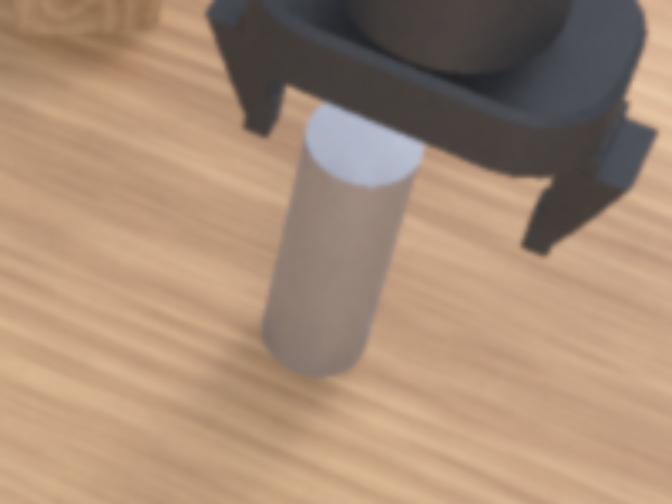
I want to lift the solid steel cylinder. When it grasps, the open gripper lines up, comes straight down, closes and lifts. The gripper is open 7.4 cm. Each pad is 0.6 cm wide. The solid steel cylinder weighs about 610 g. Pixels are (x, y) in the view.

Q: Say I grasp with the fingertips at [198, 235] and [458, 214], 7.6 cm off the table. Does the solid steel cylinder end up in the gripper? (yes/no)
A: no
